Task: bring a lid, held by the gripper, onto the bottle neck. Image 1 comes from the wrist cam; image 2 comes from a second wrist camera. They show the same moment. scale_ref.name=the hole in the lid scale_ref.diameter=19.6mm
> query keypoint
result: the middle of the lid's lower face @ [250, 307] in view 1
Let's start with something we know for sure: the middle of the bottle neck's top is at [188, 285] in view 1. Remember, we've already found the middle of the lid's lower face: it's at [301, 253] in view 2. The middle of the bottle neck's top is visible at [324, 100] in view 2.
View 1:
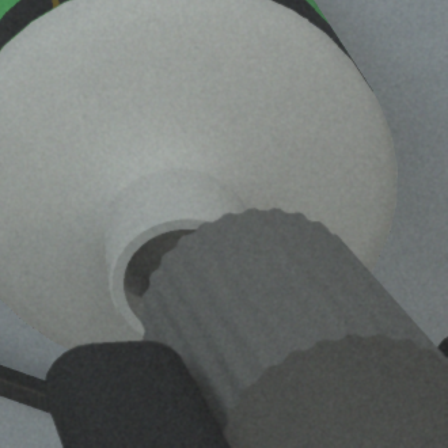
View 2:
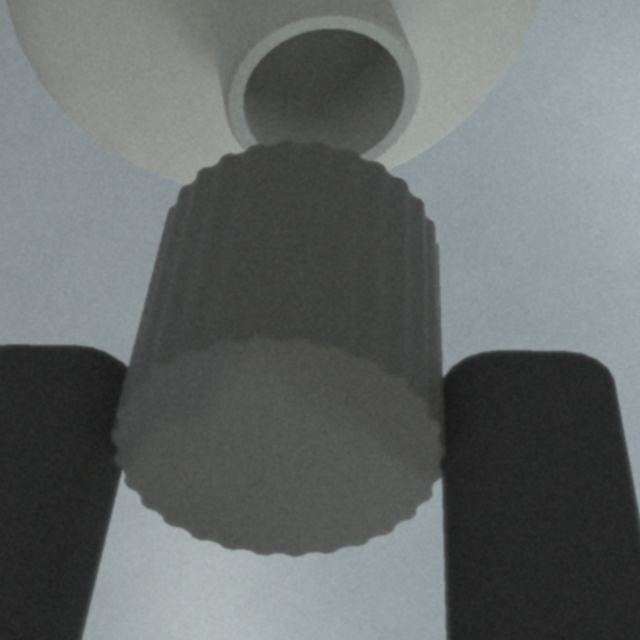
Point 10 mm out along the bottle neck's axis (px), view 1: [199, 334]
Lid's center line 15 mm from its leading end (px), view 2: [287, 380]
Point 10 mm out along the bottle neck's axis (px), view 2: [343, 163]
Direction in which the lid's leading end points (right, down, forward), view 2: [0.00, -0.61, 0.79]
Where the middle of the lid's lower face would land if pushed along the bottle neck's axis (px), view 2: [280, 160]
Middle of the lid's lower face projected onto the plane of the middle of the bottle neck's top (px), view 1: [230, 241]

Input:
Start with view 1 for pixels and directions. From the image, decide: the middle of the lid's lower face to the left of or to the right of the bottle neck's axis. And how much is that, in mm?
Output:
Right, 6.0 mm

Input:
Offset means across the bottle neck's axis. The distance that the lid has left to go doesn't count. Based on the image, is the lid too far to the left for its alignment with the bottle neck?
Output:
No

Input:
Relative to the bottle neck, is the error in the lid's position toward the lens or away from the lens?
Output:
Toward the lens

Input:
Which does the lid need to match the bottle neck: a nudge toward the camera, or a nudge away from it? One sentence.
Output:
It needs a nudge away from the camera.

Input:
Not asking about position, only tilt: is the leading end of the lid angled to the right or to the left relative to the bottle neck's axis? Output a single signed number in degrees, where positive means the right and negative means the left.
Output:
-11.8

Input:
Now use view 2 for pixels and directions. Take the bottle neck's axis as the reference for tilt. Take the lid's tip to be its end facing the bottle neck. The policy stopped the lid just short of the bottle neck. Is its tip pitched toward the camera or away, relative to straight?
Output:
Its tip is pitched away from the camera.

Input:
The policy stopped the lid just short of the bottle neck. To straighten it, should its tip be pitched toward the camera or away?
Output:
Its tip should be pitched toward the camera.
